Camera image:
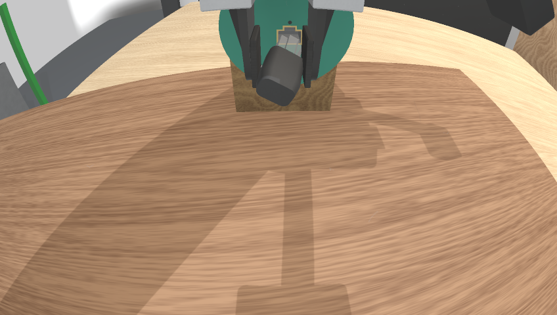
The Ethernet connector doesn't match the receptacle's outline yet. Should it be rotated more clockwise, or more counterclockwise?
It should be rotated more counterclockwise.

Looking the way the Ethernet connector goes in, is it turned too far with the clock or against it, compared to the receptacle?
With it

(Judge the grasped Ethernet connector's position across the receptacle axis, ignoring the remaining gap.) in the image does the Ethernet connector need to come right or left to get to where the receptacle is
right

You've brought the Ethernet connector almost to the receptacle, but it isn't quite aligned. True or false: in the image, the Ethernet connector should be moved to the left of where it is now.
False

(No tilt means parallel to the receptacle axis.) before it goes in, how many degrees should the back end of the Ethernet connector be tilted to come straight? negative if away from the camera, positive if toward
+4°

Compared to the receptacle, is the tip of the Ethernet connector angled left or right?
Right.

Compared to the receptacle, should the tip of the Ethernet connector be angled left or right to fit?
Left.
